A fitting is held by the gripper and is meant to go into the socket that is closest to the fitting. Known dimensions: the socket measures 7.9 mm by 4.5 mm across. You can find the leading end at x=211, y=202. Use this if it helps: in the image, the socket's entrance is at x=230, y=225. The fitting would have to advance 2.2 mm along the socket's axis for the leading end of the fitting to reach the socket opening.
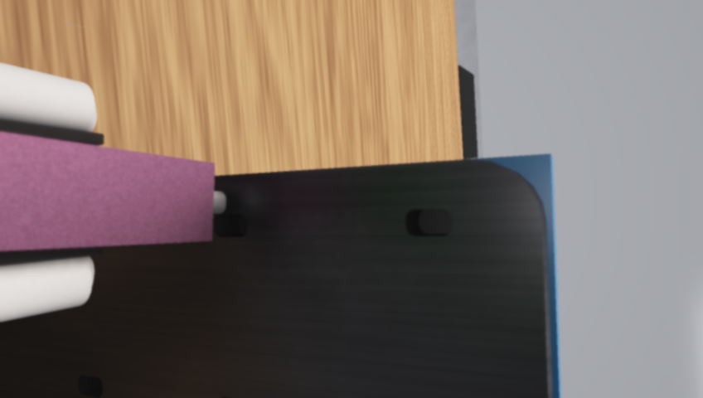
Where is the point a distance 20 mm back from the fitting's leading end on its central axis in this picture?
x=124, y=198
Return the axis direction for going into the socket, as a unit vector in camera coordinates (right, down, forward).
[0.41, 0.01, 0.91]
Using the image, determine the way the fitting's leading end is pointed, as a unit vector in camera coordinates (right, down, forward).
[0.46, 0.04, 0.89]
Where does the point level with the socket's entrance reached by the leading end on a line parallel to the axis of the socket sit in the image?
x=218, y=202
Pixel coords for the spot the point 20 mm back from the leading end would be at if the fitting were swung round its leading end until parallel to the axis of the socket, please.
x=129, y=202
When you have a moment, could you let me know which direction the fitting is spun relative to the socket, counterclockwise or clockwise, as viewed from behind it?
Clockwise
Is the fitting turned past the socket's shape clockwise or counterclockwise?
clockwise
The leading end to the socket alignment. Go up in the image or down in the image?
Down
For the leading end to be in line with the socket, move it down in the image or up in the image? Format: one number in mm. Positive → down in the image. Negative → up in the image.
4.7
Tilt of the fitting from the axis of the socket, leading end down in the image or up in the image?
Down
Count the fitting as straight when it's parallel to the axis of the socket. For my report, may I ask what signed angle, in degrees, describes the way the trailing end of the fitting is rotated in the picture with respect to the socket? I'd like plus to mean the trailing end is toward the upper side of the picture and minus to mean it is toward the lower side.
+2.0°
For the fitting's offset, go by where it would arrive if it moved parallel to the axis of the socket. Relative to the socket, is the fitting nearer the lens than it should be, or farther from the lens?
Farther
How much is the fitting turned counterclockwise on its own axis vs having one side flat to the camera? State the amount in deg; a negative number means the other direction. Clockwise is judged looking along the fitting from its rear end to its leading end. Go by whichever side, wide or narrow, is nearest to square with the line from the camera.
1.0
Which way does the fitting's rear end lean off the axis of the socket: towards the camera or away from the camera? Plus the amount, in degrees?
3.2° away
